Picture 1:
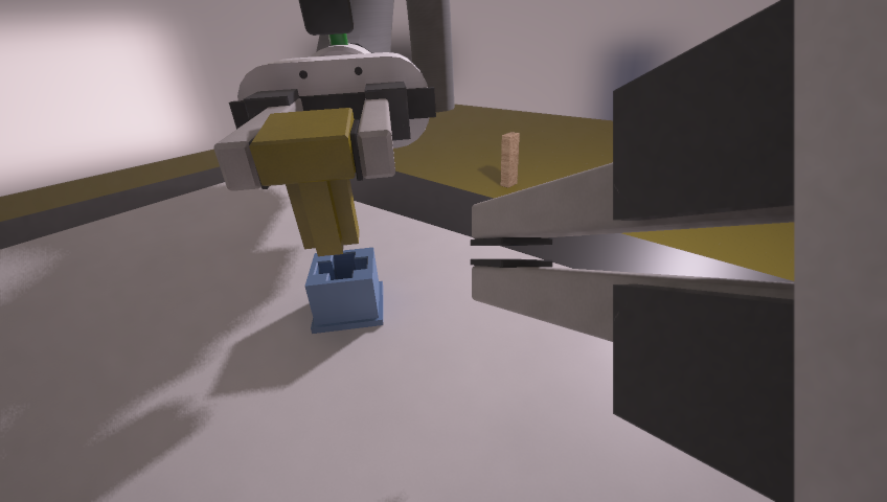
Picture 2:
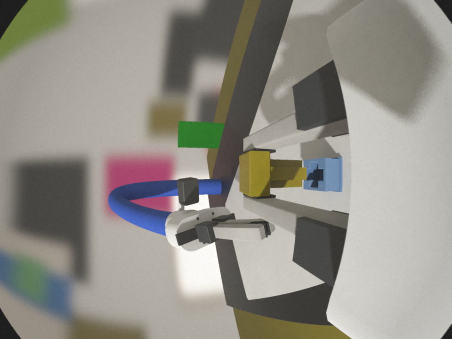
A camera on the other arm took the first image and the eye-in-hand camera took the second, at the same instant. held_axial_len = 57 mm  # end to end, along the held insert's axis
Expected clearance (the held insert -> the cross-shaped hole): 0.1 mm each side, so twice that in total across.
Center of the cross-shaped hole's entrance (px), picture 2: (313, 174)
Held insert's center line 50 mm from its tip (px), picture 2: (251, 173)
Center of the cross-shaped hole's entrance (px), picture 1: (341, 265)

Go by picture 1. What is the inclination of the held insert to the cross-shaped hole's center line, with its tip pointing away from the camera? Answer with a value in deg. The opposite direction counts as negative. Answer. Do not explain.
7

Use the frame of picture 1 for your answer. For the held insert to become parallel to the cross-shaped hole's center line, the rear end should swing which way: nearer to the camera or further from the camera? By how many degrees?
Further, 7°
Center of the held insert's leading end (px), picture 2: (299, 173)
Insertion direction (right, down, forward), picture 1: [0.05, 0.87, 0.49]
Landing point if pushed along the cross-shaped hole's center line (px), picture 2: (311, 173)
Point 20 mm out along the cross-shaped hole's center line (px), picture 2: (299, 174)
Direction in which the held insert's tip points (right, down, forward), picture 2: [0.98, 0.00, 0.18]

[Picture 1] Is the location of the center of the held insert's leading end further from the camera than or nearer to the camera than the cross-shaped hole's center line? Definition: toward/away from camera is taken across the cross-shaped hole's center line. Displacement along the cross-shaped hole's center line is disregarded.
Nearer

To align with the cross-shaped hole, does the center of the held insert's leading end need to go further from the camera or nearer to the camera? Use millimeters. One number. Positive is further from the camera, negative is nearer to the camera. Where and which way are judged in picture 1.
3.8
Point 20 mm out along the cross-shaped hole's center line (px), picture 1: (334, 230)
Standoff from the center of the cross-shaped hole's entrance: 17.0 mm
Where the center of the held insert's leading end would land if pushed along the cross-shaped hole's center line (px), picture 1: (338, 269)
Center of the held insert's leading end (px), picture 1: (332, 239)

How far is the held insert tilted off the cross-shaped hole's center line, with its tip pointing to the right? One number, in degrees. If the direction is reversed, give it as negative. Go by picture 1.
1

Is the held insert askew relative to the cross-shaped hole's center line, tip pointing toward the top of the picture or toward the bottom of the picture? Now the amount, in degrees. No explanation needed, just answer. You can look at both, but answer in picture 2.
0°

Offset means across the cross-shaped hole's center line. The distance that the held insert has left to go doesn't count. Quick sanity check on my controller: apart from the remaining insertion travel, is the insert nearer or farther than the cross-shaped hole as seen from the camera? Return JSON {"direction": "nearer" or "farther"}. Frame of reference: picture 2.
{"direction": "farther"}

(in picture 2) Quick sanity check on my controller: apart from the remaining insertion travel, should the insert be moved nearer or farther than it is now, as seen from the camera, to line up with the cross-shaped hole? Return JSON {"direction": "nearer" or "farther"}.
{"direction": "nearer"}

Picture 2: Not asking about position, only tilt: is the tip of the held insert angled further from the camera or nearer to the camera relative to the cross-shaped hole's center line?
Nearer
